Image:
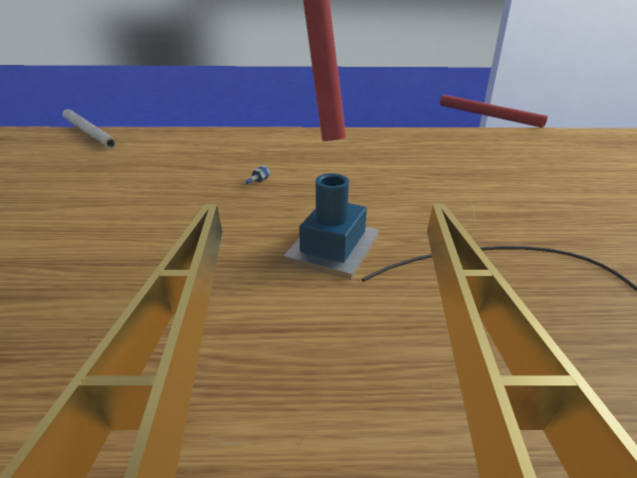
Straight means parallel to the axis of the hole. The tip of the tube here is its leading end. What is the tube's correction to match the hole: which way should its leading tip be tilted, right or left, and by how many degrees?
Left, 9 degrees
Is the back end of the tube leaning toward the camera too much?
No
